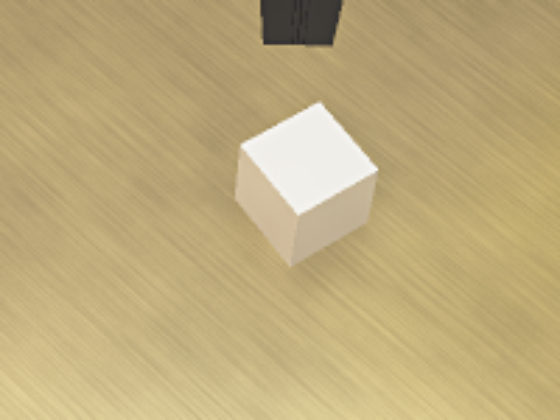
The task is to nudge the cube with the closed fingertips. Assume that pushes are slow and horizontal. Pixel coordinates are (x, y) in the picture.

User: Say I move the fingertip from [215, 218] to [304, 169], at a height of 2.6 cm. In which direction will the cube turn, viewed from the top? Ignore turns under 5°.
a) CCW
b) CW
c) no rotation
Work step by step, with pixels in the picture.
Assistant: In the picture, it goes mostly right.
The center of mass is at [304, 184]. Projected to the push's height, it's at [307, 167].
The push's line passes through the center of mass.
Pushing right, through the center of mass, slides it with almost no turn.
Answer: c
